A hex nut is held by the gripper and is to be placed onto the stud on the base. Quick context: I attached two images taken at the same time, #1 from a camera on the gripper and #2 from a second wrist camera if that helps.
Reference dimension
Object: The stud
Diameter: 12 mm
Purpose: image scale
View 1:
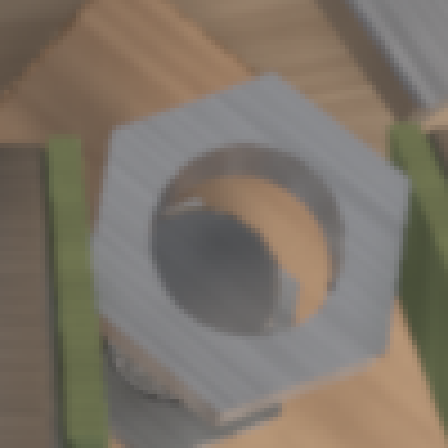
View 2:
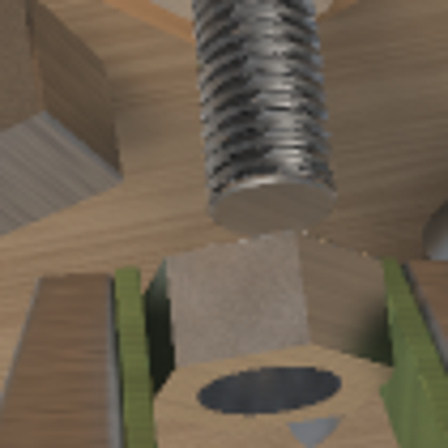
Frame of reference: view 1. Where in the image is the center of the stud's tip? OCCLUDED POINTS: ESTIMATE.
[199, 284]
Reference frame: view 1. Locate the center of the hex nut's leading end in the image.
[237, 265]
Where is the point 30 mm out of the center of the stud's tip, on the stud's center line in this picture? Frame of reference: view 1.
[240, 212]
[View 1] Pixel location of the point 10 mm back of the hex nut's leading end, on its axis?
[247, 239]
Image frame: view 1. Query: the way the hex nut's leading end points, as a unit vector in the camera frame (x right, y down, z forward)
[0.05, 0.27, 0.96]
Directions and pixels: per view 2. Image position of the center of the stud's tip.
[273, 210]
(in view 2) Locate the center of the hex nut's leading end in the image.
[255, 281]
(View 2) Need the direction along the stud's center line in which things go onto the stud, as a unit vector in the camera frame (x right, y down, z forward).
[-0.03, -0.89, 0.46]
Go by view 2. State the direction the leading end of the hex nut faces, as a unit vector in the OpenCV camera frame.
[-0.06, -0.89, 0.45]
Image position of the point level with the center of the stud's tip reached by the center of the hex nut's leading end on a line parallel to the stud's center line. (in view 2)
[249, 212]
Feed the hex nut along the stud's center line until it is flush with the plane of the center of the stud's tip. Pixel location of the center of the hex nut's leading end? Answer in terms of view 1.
[228, 279]
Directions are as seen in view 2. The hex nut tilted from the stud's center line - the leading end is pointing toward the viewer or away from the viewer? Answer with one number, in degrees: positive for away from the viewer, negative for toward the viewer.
-1
